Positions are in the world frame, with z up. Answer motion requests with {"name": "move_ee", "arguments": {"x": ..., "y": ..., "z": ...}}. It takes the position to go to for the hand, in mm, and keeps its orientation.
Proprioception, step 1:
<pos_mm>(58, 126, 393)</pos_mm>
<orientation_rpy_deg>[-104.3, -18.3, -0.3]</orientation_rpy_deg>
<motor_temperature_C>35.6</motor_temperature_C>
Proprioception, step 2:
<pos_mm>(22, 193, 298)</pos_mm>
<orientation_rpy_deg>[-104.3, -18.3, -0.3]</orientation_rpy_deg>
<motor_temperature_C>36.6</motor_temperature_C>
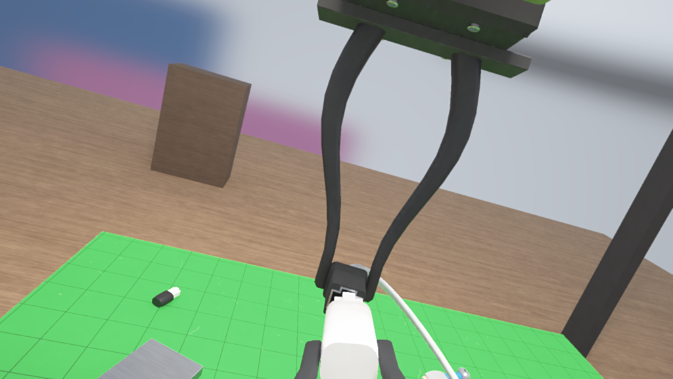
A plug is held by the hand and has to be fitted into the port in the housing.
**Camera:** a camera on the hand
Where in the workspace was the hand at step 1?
(58, 126, 393)
